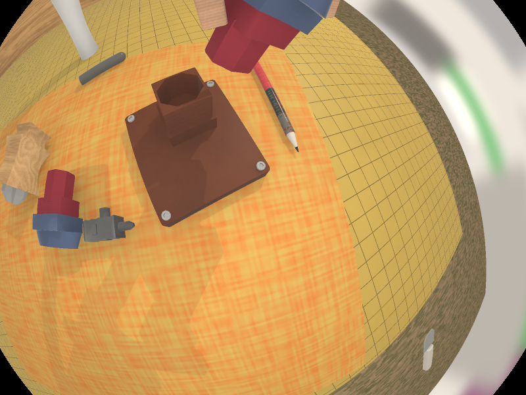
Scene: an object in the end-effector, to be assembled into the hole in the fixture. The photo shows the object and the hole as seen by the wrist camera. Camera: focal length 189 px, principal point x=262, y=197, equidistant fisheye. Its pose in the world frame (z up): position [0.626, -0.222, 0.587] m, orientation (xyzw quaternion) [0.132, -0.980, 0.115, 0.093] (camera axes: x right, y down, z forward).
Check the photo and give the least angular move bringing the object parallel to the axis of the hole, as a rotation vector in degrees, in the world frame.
[-17, 16, 0]
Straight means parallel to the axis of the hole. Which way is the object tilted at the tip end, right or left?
Left
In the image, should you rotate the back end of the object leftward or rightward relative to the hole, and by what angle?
Leftward, 22°
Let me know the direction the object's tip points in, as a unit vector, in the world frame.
[0.28, 0.29, -0.92]
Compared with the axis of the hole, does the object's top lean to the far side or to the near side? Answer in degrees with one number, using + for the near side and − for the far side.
-9
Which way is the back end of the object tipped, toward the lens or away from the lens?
Away from the lens
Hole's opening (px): x=179, y=88
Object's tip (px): x=229, y=59
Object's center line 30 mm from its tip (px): x=260, y=10
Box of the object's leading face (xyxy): [206, 47, 251, 73]
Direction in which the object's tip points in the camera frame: [-0.53, 0.38, 0.76]
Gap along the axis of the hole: 19.4 mm
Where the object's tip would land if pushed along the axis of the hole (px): x=226, y=84
